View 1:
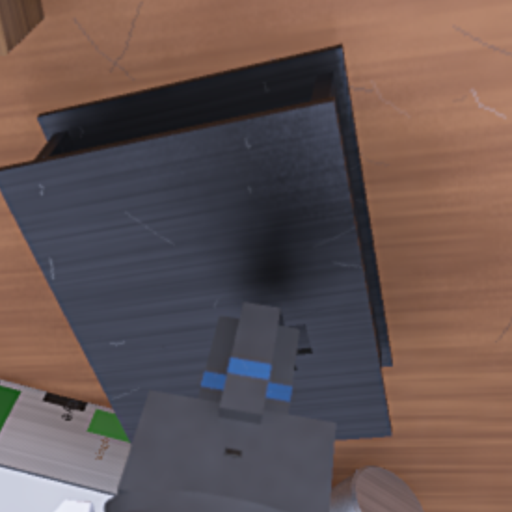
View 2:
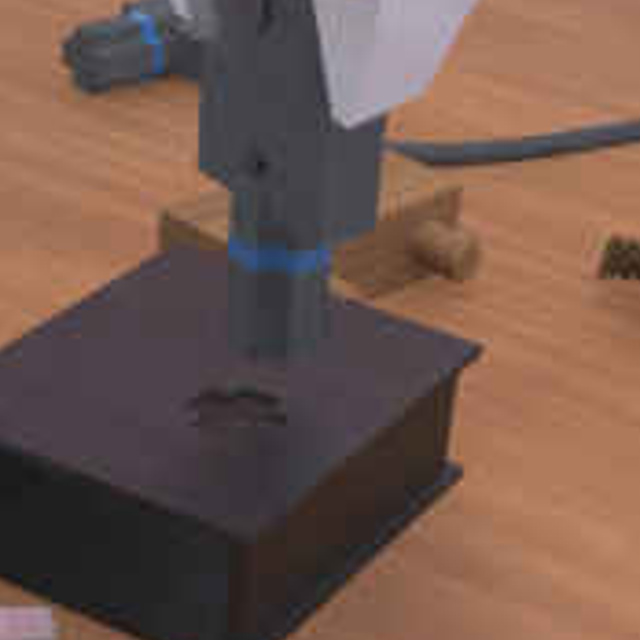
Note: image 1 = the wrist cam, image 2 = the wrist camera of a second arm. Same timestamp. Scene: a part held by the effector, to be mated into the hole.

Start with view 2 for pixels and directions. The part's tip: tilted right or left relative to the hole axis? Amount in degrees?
1 degree right
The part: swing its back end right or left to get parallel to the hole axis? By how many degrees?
1 degree right
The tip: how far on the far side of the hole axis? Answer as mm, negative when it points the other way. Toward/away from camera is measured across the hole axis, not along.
7.1
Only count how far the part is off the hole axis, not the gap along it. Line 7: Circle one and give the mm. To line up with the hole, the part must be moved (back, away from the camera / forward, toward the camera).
Forward, toward the camera, 7.1 mm
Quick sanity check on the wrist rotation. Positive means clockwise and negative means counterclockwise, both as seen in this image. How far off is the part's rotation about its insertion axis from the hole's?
21°
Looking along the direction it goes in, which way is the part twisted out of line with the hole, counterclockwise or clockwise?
It's twisted 21° clockwise out of line.
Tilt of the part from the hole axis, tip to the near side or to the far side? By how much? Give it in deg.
1 degree to the far side
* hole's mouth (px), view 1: (271, 343)
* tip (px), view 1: (257, 335)
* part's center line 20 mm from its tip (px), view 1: (241, 416)
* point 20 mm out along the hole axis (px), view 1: (257, 416)
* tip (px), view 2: (274, 341)
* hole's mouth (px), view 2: (237, 412)
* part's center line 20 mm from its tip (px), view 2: (283, 216)
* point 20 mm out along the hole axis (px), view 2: (245, 288)
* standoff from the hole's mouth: 8.4 mm
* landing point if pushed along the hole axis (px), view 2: (270, 390)
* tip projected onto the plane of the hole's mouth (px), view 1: (263, 306)
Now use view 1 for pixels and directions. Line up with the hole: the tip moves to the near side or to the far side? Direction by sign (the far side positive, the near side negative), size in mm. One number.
8.1
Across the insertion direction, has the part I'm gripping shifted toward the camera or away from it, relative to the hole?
It has shifted toward the camera.
